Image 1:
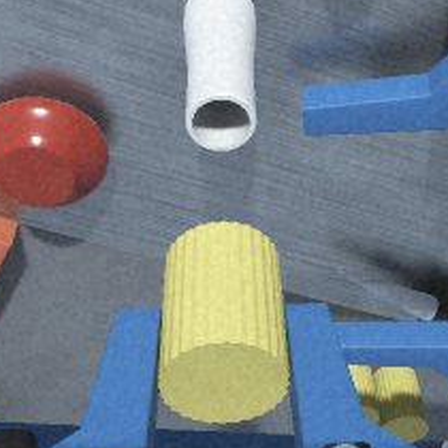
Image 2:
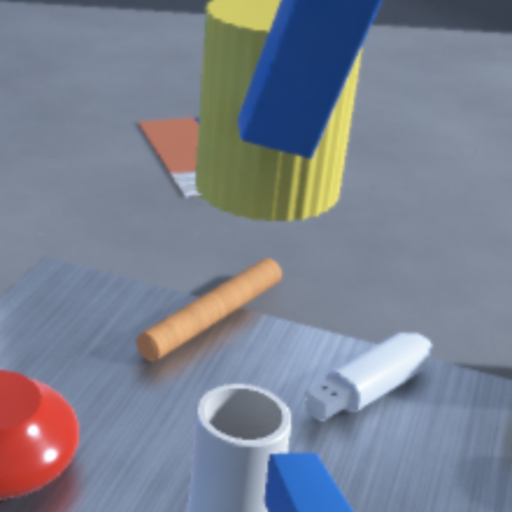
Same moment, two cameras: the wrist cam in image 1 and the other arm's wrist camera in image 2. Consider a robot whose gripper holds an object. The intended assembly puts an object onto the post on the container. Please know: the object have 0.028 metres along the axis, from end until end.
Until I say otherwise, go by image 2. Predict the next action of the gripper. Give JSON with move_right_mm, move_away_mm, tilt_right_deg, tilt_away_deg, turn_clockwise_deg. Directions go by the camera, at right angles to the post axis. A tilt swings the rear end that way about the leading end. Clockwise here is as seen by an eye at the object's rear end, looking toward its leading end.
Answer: {"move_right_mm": 0.4, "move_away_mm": 0.0, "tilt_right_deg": 0, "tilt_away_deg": 0, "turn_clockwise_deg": 0}
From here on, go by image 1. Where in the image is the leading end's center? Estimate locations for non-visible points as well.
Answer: (222, 263)
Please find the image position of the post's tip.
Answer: (221, 123)
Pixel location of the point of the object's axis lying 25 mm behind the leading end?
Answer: (223, 370)
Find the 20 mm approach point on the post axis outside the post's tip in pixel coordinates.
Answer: (221, 177)
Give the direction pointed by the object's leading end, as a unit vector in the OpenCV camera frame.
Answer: [-0.06, -0.59, 0.80]
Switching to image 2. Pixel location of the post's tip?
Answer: (243, 413)
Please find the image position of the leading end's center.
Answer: (266, 187)
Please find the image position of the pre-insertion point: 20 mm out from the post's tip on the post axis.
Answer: (253, 322)
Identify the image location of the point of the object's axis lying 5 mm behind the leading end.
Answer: (269, 158)
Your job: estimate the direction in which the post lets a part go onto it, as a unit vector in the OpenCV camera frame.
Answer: [0.00, 0.86, 0.51]
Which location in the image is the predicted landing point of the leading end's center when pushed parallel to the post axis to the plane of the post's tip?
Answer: (241, 412)
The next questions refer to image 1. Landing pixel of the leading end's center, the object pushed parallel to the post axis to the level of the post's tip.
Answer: (221, 125)
